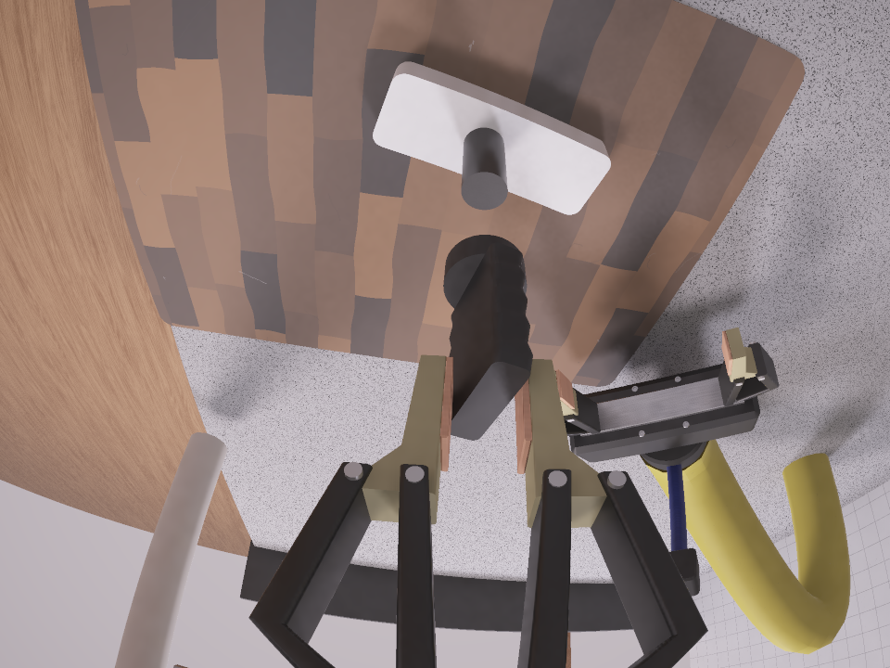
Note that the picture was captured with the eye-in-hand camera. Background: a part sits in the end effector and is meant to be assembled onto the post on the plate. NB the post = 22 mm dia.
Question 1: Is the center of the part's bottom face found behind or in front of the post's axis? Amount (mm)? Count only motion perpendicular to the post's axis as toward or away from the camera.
0 mm
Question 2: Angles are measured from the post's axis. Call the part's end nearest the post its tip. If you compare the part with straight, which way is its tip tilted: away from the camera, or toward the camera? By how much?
Away from the camera, 7.1 degrees
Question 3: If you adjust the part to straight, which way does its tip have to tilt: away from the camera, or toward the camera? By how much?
Toward the camera, 7.1 degrees
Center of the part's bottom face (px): (484,267)
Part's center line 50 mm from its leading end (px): (485,360)
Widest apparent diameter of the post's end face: 47 px
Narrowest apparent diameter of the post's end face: 38 px
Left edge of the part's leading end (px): (445,267)
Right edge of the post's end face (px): (507,191)
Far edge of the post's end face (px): (484,210)
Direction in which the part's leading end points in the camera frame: [0.06, -0.69, 0.72]
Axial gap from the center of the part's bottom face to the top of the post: 52 mm
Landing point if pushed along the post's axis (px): (484,191)
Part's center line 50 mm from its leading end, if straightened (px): (484,372)
